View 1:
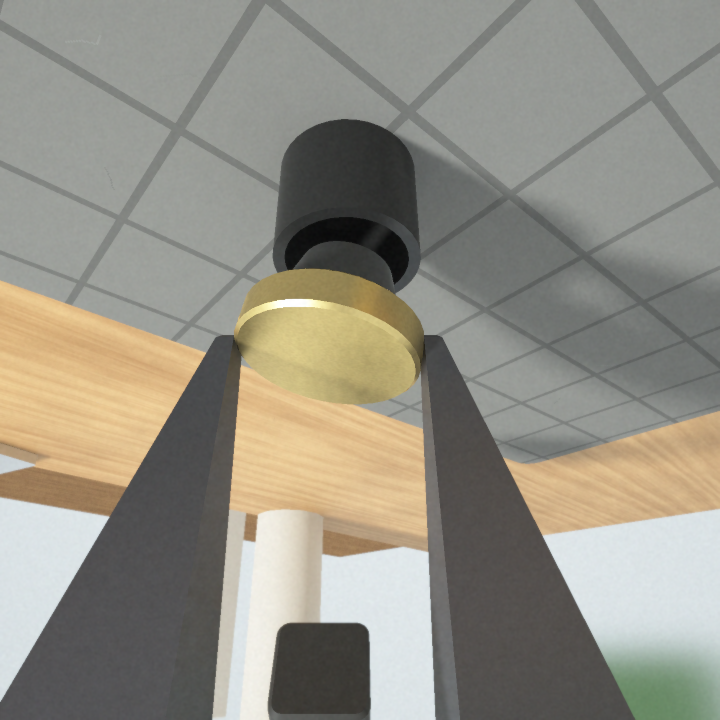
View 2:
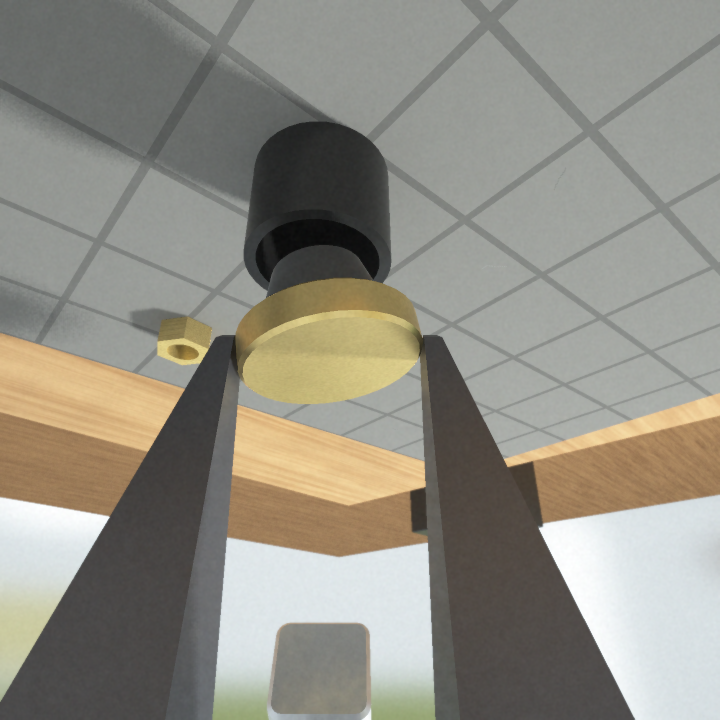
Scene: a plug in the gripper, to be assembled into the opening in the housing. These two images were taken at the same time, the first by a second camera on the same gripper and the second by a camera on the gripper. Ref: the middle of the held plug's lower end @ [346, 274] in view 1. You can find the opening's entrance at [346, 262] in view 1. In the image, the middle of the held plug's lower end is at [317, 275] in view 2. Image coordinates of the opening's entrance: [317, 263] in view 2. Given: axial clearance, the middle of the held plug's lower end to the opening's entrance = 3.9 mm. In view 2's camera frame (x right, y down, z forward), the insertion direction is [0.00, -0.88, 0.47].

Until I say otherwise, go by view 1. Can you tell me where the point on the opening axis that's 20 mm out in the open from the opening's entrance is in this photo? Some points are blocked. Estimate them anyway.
[345, 329]

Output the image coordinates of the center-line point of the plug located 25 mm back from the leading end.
[326, 359]

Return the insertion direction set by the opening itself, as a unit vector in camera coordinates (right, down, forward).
[0.00, -0.88, 0.47]

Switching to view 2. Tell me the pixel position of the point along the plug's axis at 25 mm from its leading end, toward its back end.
[332, 363]

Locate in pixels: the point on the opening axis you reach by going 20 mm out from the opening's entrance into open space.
[314, 330]

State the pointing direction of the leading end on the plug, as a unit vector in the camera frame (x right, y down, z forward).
[-0.17, -0.88, 0.44]

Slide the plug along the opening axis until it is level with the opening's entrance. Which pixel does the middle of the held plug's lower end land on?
[318, 263]

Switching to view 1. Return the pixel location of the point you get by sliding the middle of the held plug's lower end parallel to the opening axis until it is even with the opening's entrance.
[346, 261]

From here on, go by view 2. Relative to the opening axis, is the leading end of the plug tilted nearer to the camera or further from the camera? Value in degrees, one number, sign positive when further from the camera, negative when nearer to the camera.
-0.7

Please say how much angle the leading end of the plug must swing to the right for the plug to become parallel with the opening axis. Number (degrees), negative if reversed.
9.8

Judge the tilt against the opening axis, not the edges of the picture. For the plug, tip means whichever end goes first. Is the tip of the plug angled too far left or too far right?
Too far left
